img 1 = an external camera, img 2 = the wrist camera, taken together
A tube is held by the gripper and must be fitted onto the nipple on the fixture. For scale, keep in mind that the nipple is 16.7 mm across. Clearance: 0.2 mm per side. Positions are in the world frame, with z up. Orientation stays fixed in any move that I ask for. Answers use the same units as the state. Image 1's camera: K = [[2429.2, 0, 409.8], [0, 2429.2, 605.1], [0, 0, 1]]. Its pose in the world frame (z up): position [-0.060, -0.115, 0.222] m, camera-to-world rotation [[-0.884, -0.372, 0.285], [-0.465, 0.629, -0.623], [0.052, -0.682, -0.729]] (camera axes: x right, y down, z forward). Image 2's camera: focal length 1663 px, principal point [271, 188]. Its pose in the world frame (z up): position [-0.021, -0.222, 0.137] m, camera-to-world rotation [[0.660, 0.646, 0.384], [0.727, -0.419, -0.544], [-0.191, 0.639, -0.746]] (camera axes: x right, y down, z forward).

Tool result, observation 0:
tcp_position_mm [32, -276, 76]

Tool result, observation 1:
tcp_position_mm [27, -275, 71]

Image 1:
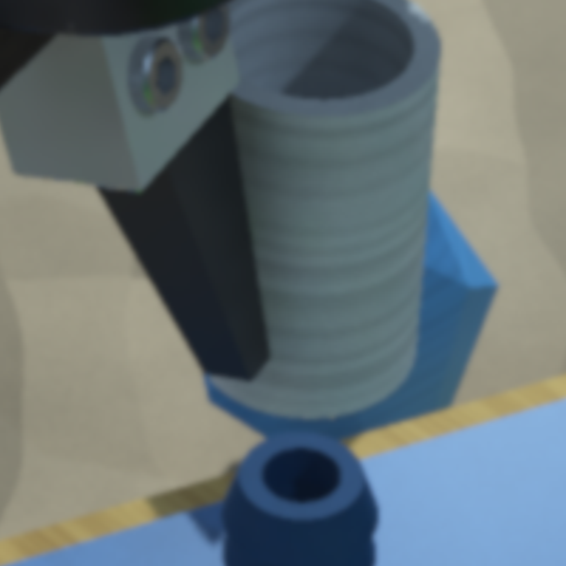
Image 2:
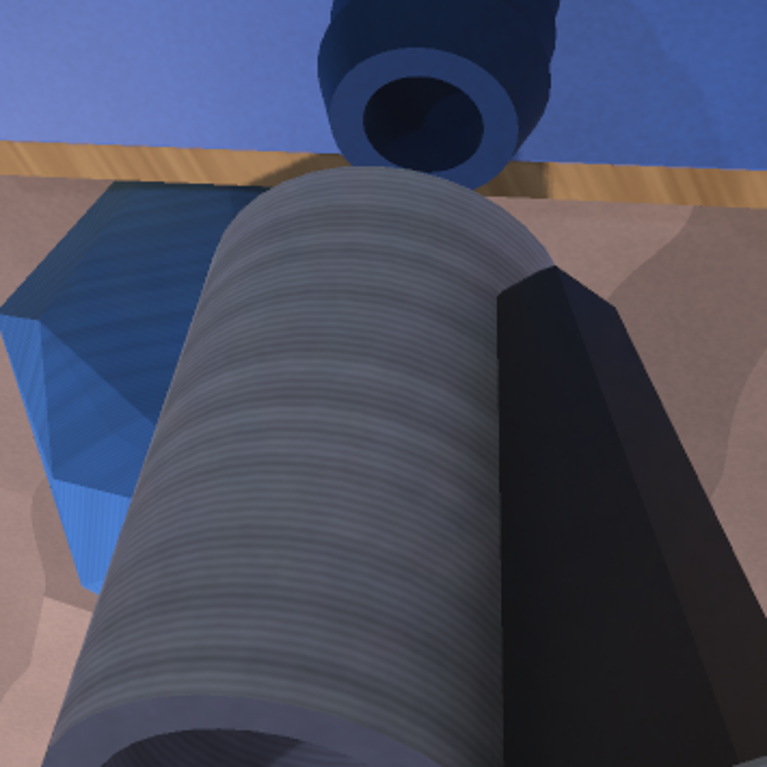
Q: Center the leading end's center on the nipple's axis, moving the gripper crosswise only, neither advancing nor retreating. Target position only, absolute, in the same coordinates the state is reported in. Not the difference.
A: [27, -275, 71]
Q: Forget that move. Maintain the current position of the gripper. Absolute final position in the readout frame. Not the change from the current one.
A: [27, -275, 71]
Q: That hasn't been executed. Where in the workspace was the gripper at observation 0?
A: [32, -276, 76]
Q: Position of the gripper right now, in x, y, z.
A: [27, -275, 71]
